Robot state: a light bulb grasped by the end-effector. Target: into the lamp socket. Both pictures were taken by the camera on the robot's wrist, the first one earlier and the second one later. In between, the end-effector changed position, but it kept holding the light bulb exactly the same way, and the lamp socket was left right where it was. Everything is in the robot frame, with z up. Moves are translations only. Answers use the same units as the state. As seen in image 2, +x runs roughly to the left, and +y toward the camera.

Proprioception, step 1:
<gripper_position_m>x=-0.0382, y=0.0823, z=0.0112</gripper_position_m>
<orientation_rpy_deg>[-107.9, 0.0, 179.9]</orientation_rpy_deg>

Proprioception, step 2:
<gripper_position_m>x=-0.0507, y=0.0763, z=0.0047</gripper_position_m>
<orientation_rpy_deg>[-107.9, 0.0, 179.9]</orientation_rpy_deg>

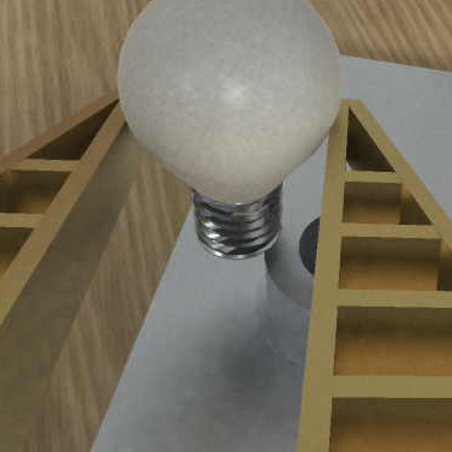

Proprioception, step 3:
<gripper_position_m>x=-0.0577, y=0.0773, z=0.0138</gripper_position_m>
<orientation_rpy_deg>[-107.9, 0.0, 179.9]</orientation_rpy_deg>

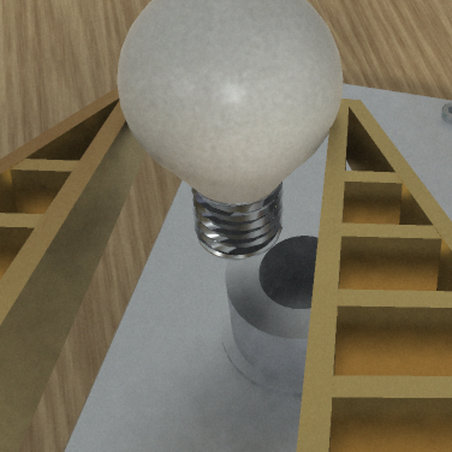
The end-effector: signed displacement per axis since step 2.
x=-0.0070, y=0.0010, z=0.0091
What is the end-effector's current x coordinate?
-0.0577
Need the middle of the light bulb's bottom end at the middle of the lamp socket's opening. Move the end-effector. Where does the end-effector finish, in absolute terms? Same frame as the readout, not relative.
x=-0.0678, y=0.0772, z=0.0017
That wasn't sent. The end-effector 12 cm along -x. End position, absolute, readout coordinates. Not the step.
x=-0.1777, y=0.0773, z=0.0138
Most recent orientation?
[-107.9, 0.0, 179.9]
